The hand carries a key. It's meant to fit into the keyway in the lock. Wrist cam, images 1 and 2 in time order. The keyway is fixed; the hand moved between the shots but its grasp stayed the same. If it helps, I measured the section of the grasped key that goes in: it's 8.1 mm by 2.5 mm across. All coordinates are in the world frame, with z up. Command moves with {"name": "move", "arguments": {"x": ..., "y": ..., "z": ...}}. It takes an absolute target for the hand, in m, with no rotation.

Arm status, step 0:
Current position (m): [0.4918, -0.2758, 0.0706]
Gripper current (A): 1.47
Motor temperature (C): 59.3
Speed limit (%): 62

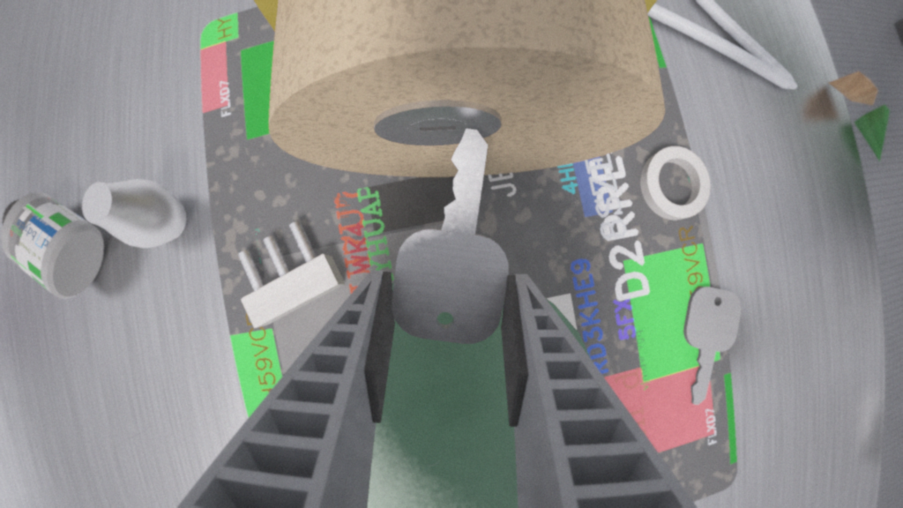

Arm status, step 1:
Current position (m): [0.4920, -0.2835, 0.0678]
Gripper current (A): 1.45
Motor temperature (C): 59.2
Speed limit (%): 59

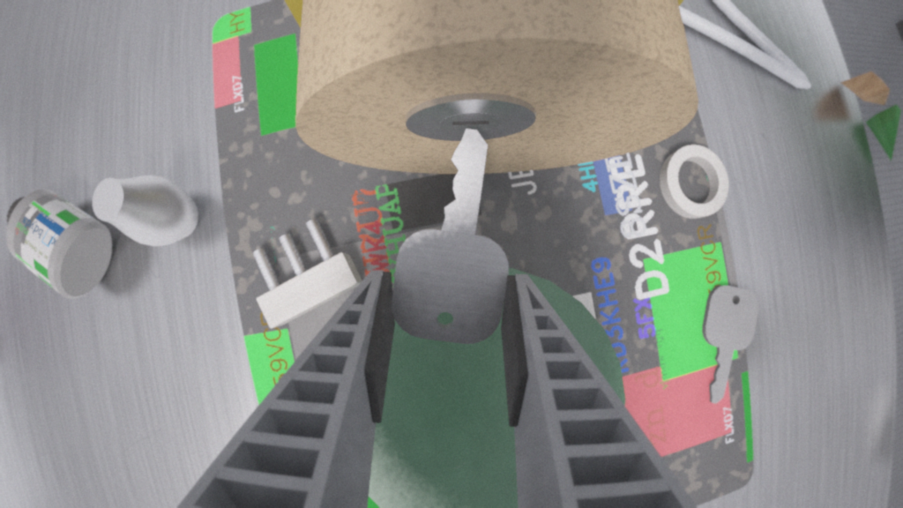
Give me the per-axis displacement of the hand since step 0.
[0.0002, -0.0077, -0.0028]
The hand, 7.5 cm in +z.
{"name": "move", "arguments": {"x": 0.4920, "y": -0.2835, "z": 0.1428}}
